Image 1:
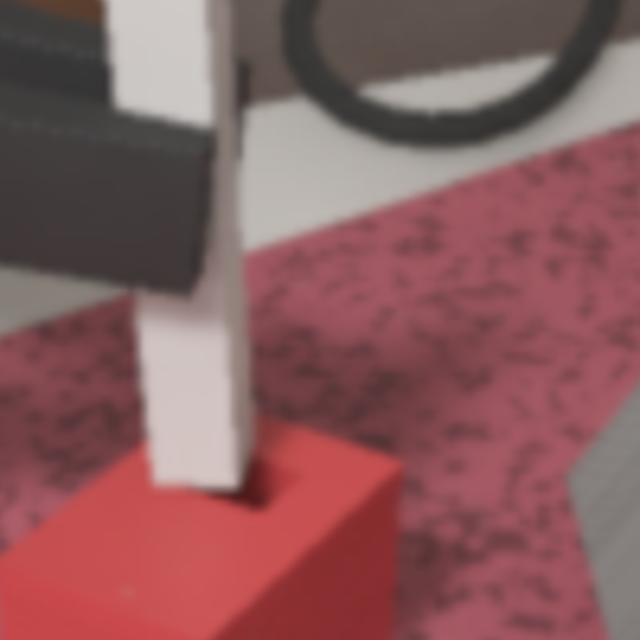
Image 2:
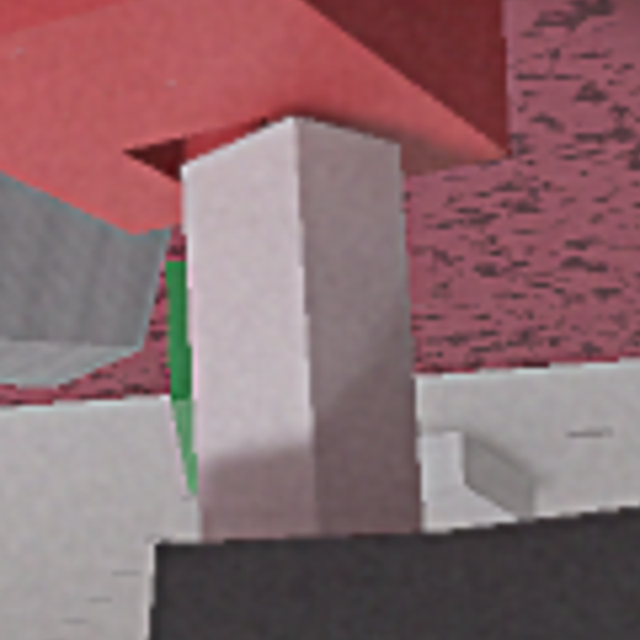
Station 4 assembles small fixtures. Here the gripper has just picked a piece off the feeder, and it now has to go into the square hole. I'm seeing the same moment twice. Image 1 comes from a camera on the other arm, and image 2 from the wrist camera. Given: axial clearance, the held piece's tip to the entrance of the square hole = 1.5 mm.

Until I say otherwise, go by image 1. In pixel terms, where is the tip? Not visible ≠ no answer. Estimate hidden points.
[204, 461]
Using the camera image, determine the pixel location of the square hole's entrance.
[246, 481]
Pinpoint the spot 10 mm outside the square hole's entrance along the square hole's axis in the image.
[246, 402]
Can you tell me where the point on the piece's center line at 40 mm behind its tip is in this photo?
[178, 117]
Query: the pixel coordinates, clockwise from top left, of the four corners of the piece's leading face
[174, 436], [253, 442], [235, 488], [154, 481]
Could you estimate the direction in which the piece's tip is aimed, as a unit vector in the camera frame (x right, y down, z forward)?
[0.05, 0.73, 0.68]
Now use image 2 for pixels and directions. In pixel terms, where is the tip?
[289, 155]
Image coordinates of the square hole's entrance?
[223, 153]
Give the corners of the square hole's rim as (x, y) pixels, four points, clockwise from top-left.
[120, 151], [264, 117], [325, 155], [185, 186]
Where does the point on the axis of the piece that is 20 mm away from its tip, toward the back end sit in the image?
[306, 460]
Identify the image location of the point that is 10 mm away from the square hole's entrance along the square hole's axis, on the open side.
[228, 302]
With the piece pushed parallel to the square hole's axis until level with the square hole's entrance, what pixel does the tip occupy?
[288, 133]
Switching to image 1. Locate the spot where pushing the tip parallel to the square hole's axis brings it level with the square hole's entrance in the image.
[204, 472]
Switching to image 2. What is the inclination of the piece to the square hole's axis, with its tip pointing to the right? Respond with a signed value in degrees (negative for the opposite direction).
-0.9
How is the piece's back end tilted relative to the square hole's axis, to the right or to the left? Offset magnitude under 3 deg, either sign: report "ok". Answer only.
ok
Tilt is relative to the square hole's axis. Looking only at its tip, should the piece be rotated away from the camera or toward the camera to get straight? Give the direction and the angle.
Toward the camera, 3.2°
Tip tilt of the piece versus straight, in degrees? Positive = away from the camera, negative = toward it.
+3.2°
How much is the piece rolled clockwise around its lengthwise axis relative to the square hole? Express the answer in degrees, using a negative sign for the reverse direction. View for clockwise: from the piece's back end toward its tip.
-20.2
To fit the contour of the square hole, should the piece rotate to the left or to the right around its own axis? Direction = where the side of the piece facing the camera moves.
Right
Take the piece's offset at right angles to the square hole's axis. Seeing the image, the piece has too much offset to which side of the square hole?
The right
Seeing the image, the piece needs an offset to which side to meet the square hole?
The left
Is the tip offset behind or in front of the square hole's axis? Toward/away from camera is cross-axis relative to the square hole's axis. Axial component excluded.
In front
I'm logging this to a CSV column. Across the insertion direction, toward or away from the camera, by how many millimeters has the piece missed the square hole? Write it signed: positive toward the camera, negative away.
2.9
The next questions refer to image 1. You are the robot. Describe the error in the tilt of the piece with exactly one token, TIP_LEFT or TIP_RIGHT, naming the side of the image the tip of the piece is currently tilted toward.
TIP_RIGHT
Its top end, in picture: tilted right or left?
left
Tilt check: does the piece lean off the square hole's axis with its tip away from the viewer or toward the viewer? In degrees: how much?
Away, 1.1 deg
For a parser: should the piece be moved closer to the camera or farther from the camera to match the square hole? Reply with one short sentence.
It should be moved closer to the camera.
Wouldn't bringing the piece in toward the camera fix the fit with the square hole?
Yes
